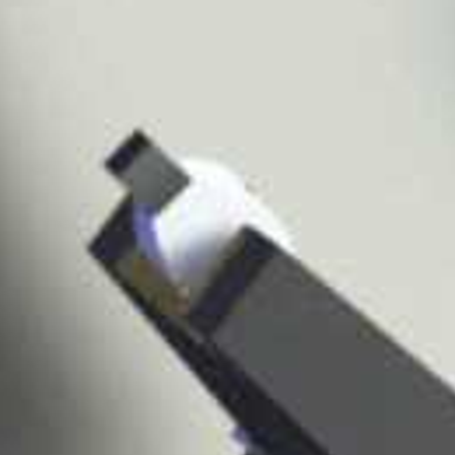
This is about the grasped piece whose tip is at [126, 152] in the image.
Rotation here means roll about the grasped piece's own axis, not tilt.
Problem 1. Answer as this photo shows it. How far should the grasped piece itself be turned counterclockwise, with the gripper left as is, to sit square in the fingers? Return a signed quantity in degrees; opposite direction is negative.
+10
